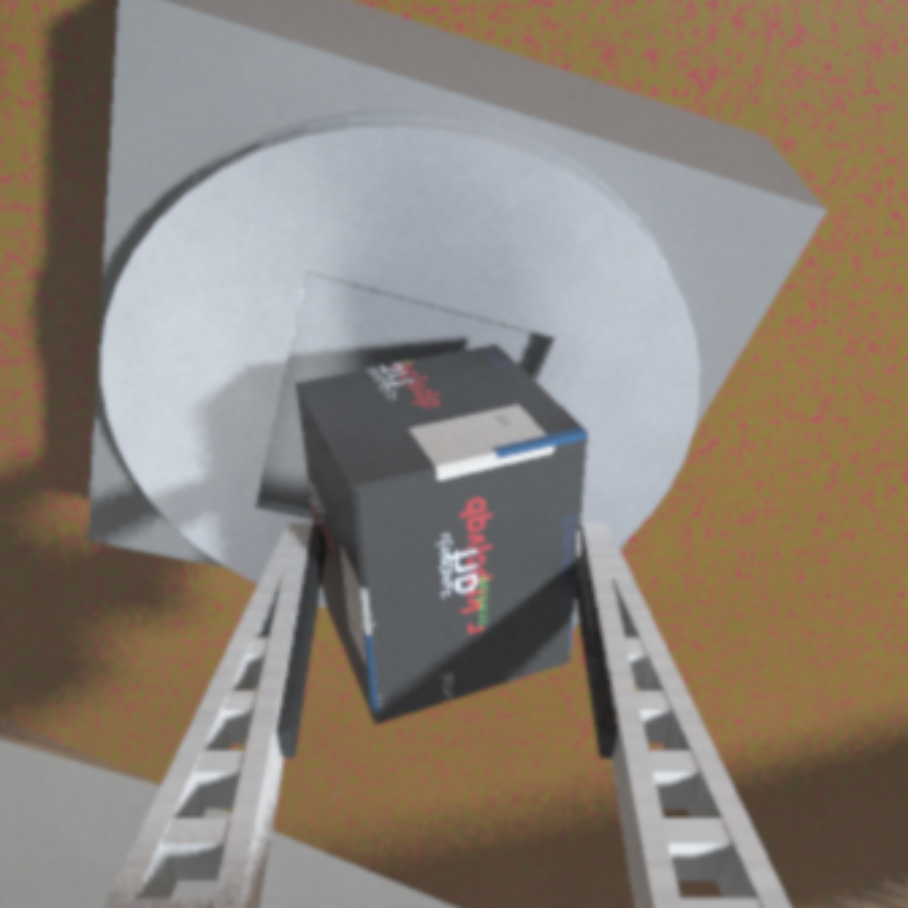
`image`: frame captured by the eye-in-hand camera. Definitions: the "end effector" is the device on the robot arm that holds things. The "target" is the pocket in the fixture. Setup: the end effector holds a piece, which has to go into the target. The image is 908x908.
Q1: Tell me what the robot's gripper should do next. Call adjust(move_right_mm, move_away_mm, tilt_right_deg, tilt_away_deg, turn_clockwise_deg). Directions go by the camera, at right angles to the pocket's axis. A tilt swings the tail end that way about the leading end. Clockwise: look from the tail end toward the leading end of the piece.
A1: adjust(-2.1, -2.4, -21, 9, 17)

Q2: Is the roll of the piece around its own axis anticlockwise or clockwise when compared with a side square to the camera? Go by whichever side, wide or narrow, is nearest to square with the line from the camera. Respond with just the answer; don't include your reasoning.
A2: clockwise

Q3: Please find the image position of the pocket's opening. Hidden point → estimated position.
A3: (393, 429)

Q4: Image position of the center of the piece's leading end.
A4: (404, 476)

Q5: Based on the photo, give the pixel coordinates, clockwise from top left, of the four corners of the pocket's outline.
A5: (307, 270), (555, 337), (461, 551), (255, 507)

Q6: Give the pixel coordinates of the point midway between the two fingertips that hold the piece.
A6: (447, 536)

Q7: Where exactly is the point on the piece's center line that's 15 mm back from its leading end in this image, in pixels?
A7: (442, 534)

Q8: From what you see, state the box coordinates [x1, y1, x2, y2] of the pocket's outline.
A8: [255, 270, 555, 551]

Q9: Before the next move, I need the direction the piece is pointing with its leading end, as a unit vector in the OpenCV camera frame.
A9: [-0.37, -0.50, 0.78]

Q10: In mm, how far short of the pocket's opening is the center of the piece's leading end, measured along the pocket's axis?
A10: 8.0 mm

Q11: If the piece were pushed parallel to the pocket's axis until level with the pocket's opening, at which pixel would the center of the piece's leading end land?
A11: (406, 442)

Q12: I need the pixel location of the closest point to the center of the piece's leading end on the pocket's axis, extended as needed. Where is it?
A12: (391, 462)

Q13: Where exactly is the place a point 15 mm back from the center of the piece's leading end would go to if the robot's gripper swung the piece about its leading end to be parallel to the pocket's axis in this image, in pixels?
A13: (400, 549)
